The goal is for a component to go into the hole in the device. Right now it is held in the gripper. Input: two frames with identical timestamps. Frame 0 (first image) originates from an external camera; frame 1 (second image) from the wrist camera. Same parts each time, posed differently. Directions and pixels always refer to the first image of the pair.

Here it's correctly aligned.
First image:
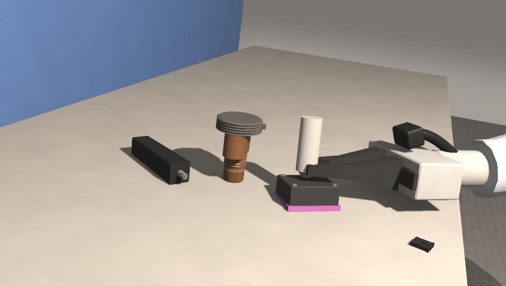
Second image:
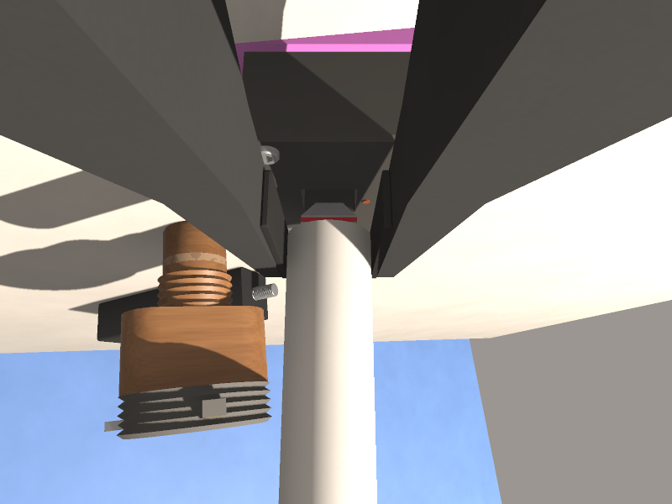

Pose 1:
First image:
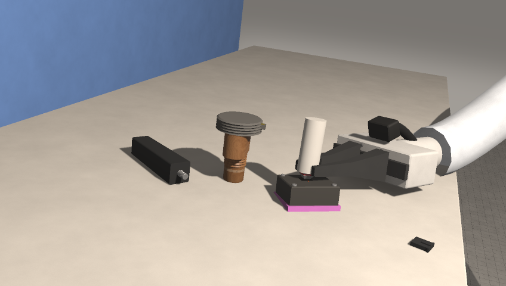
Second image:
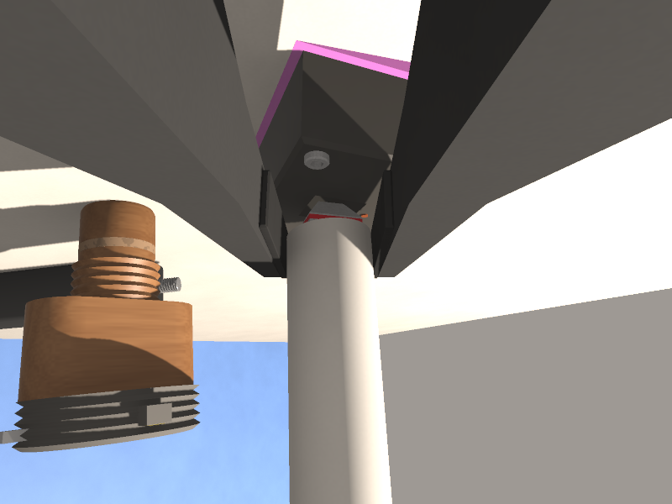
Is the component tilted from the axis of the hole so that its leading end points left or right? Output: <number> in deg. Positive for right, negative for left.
-3.4
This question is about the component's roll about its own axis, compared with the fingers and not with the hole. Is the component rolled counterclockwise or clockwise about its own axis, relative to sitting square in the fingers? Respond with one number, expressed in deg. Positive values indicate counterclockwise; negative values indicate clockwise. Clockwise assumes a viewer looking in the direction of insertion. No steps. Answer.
-19.1
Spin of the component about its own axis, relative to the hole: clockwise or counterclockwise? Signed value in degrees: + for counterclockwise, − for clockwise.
2.5
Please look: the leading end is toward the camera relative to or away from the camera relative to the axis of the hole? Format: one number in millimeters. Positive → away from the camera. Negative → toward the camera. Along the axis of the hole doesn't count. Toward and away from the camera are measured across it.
3
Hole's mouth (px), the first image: [305, 178]
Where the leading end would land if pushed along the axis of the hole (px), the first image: [305, 178]

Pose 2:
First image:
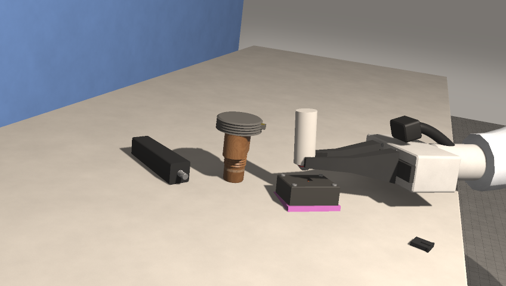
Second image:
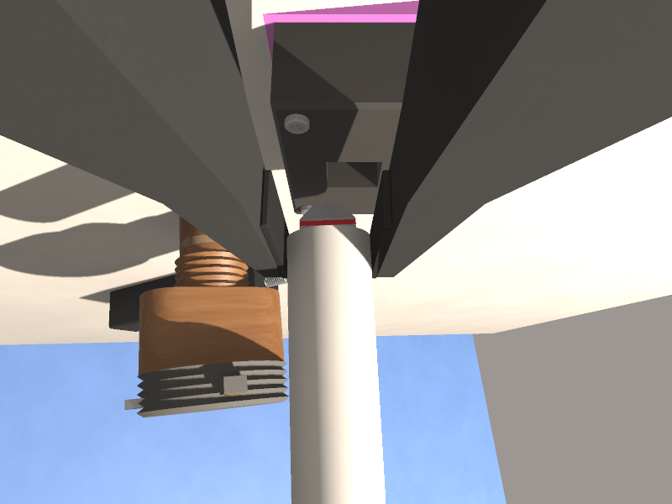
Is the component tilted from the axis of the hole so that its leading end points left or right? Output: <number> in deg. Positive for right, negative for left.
3.5
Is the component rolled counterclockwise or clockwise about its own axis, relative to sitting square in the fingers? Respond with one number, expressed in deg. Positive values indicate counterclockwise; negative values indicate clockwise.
-0.1
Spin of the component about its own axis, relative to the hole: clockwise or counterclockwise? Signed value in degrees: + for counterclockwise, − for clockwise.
0.0
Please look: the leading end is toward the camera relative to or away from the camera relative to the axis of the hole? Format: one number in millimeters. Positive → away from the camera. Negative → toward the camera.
7
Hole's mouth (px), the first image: [305, 178]
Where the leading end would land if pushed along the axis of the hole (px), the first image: [303, 177]

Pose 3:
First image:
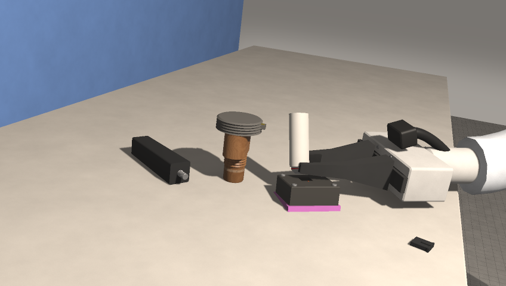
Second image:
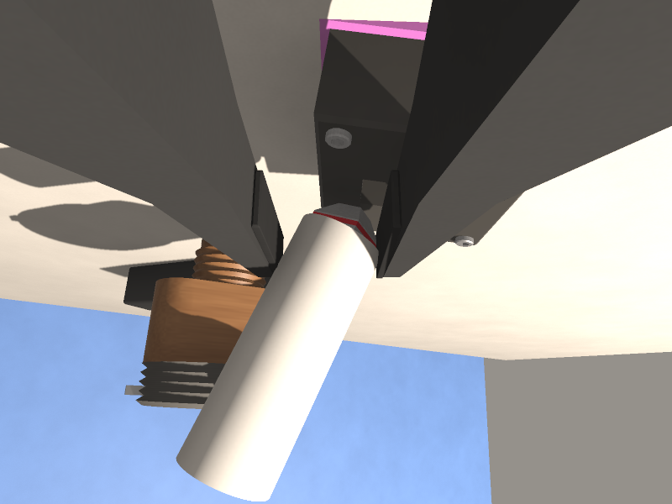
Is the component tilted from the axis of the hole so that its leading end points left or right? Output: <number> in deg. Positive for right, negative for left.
6.9
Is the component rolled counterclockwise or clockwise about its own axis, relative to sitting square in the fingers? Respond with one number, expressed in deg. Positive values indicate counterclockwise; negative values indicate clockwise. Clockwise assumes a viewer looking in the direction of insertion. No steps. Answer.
27.9
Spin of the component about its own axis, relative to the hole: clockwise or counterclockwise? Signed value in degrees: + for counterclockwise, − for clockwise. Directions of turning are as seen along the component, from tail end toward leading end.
27.7
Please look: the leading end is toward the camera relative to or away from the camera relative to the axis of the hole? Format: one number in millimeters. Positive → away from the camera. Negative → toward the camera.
6
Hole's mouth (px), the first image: [305, 178]
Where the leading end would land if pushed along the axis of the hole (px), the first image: [299, 177]
